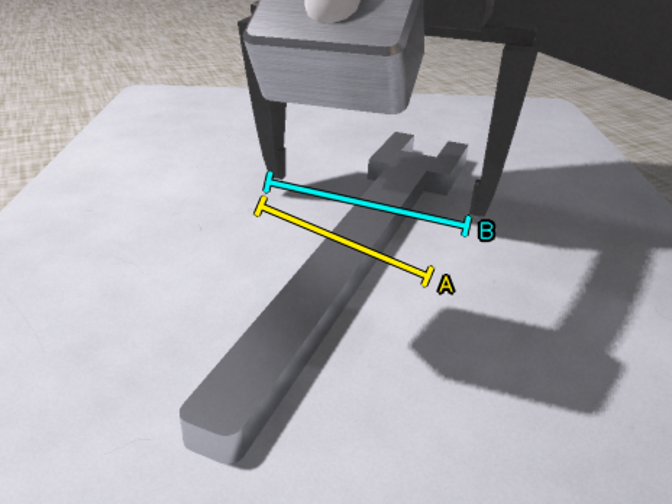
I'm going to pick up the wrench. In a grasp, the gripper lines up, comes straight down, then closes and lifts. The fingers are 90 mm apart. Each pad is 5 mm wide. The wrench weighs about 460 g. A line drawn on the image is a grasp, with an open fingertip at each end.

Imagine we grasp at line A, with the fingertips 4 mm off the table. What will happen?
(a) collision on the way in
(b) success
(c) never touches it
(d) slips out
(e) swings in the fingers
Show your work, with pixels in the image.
Open fingertips: [260, 206] and [427, 276]
Way in: clear.
The fingers overlap it by 8 mm from their tips.
Width at the pads: 19 mm
Once gripped, the pads press on it about 10° from head-on.
Weight: about 460 g
Center of mass: [365, 231], 10 mm horizontally from the middle of where it's gripped
The pads can hold that.
Answer: b
